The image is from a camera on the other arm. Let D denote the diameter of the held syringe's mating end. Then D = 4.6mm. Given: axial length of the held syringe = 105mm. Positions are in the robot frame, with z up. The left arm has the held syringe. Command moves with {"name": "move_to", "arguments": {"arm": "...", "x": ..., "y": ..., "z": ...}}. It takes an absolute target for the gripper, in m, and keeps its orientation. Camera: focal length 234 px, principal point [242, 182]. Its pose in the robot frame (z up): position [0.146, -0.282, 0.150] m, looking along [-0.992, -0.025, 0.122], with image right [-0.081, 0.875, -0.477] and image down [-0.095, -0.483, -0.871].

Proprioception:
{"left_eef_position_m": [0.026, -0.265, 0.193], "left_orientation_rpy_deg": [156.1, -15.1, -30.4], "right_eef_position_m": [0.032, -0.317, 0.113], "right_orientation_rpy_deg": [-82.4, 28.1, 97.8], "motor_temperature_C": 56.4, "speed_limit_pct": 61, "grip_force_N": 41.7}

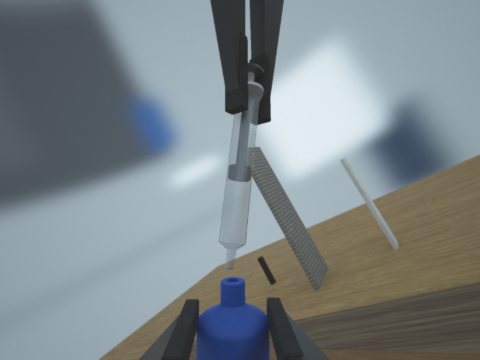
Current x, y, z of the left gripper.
[0.026, -0.265, 0.193]

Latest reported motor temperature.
56.4 C
